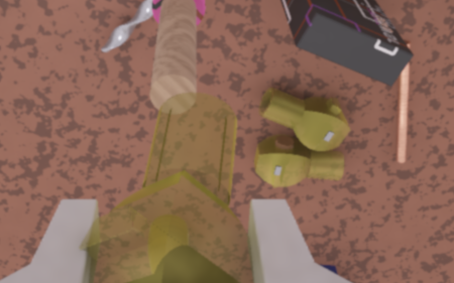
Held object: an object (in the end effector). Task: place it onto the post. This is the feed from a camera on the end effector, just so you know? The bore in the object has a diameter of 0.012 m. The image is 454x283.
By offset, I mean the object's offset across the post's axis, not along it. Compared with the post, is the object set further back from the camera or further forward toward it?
Further forward
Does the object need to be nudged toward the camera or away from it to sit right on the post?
Away from it
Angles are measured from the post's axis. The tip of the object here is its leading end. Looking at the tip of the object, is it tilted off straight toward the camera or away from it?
Toward
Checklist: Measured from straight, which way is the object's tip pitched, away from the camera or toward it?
The tip is pitched 15° toward the camera.
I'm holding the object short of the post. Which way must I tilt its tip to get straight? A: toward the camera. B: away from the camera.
B
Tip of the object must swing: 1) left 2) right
1
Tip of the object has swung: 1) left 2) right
2
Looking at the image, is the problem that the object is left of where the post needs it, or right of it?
It's right of it.
